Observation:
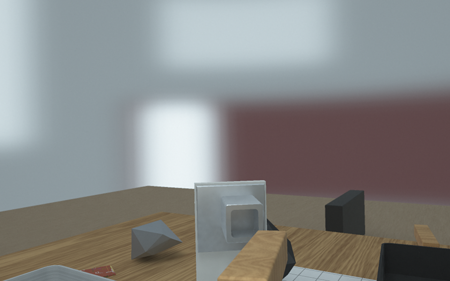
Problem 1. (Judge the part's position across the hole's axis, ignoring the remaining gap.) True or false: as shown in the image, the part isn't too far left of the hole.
True

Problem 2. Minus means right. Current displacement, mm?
-10.4 mm

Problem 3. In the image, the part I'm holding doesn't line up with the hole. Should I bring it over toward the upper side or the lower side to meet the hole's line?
upper

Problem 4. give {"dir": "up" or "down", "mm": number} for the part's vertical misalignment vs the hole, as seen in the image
{"dir": "down", "mm": 2.7}

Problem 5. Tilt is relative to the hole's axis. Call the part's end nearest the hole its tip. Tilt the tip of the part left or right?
Left

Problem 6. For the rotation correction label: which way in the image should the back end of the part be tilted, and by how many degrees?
Right, 19°

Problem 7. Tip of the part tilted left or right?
Right

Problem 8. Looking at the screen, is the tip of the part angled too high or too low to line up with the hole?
Too low

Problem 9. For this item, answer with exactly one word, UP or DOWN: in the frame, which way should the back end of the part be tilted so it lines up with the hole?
DOWN
